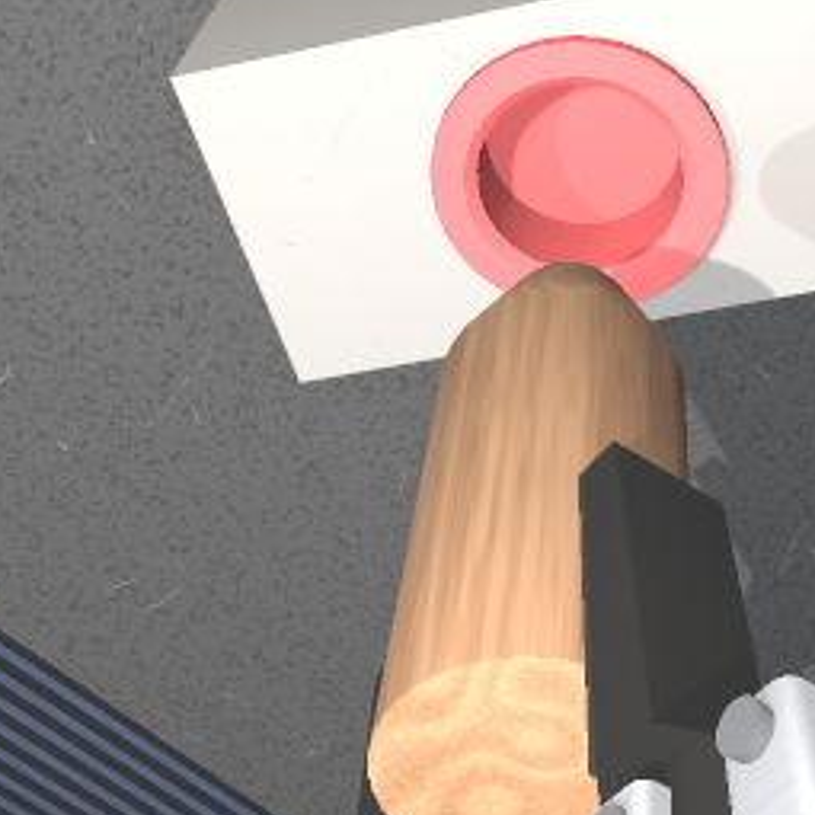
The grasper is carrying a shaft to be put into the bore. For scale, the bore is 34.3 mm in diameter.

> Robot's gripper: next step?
Move the shaft 2.2 mm away from the camera. Then push it straight in.
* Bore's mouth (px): (579, 186)
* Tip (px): (569, 316)
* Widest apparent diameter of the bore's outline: 208 px
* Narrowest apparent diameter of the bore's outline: 186 px
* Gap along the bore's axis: 43.4 mm
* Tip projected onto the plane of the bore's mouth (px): (580, 174)
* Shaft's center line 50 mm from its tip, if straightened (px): (549, 551)
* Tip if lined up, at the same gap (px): (568, 329)
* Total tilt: 0 degrees
